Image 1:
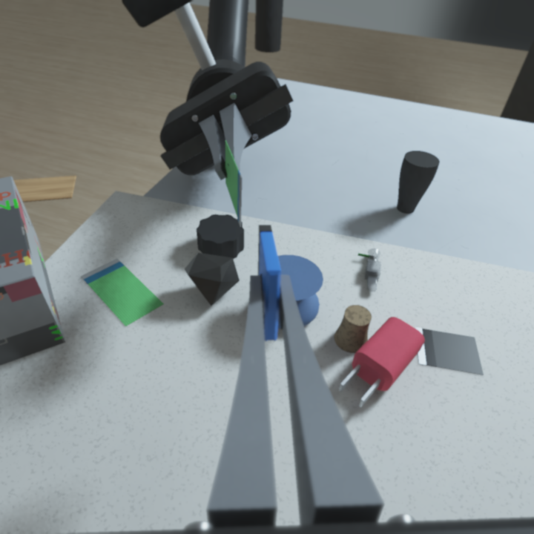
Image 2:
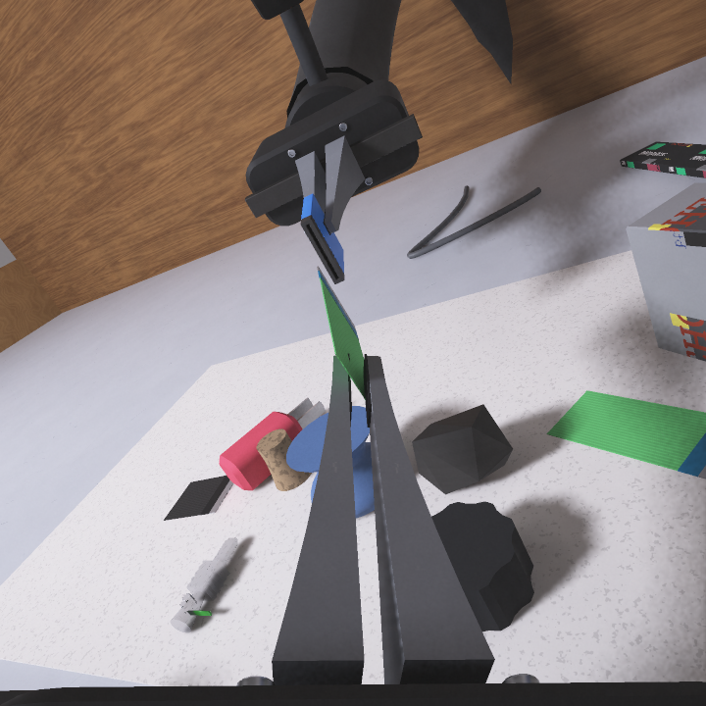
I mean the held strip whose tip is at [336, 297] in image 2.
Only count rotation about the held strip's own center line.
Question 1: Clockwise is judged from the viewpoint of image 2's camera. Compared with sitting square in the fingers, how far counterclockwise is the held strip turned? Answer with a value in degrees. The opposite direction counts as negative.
30

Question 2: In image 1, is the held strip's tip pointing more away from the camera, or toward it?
toward
